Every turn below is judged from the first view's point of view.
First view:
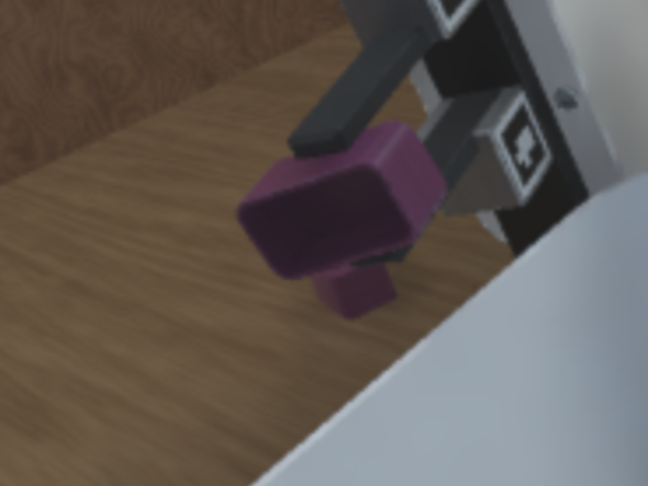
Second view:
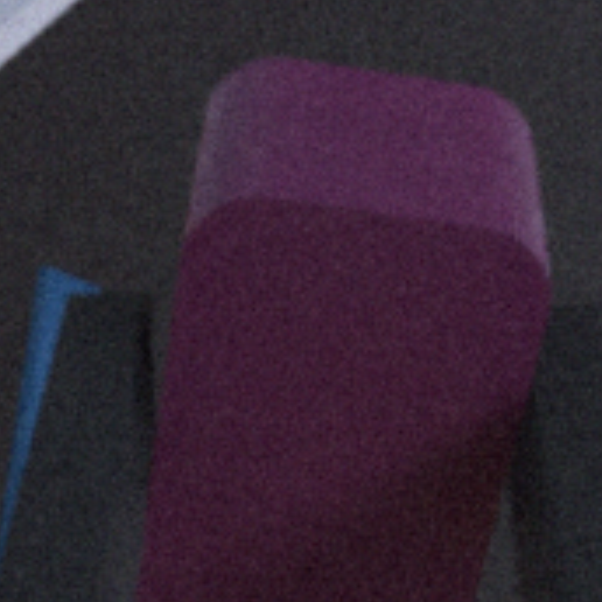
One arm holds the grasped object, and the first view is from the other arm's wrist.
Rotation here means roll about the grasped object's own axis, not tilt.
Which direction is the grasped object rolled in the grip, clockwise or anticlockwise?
Anticlockwise
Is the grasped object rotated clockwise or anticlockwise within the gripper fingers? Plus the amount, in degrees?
Anticlockwise, 7.6°
